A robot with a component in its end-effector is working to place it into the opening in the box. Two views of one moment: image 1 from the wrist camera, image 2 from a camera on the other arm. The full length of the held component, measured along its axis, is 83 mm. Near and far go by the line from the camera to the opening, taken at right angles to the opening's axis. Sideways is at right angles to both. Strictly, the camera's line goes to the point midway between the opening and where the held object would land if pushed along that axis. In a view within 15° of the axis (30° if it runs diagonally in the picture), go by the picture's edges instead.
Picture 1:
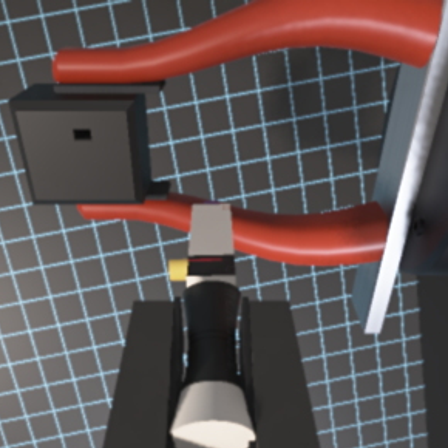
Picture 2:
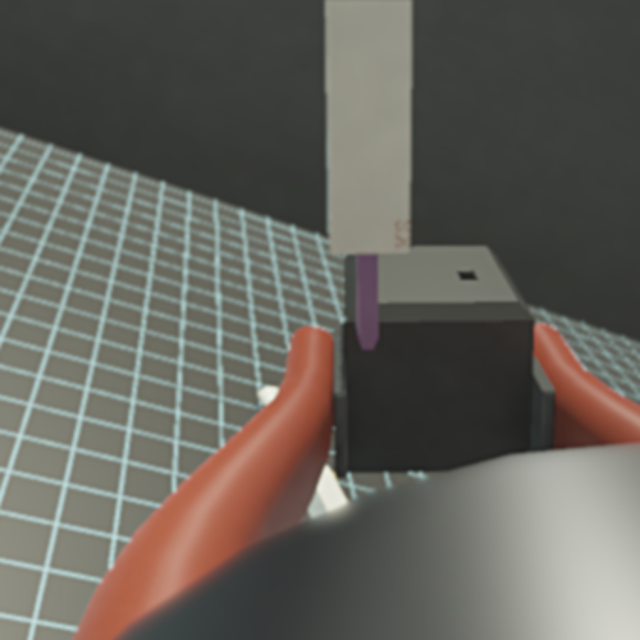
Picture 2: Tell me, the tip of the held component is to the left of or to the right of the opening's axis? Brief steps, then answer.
Tip at (367,345), opening at (467,275)
Gap along the axis ≈ 2.6 mm
Pushed straight in, it lands at (367,365)
Its miss has a component of 97.1 px to the left
Scale that way ≈ 7.51 px/mm
Offset = 97.1 / 7.51 = 12.9 mm
Final answer: Left

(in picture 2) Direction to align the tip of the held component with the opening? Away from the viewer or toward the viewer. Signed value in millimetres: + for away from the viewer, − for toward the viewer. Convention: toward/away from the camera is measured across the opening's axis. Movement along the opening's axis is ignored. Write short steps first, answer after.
Picture 2: tip at (367,345), opening at (467,275)
Picture 1: tip at (211,202), opening at (82,134)
Let g be the gap along the axis, d the offset away from picture 2's camera, and s the offset to the right in picture 2
s ≈ -12.9 mm
In picture 2 it looks -8.3 mm out along the axis: 0.95 g + 0.31 d + 0.02 s = -8.3
In picture 1 it looks 34.4 mm across the axis (right is positive): -0.77 d - 0.64 s = 34.4
Solving: g = 2.6 mm, d = -34.0 mm
Final answer: 34.0
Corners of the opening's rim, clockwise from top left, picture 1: (73,129), (90,129), (91,140), (74,140)
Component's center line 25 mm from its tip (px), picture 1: (211,243)
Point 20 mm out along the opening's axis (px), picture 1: (63,159)
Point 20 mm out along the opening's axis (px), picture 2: (470,145)
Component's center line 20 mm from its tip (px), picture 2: (367,174)
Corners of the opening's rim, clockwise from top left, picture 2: (457,271), (473,270), (477,279), (461,280)
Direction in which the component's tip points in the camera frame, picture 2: [0.00, 0.98, 0.20]
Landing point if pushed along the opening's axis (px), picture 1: (211,199)
